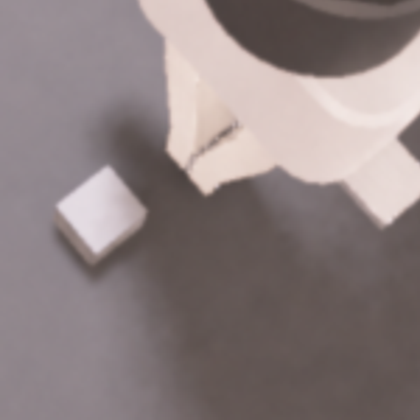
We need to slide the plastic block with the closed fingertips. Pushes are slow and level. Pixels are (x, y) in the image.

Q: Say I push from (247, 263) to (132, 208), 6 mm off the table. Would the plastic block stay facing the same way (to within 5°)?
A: No
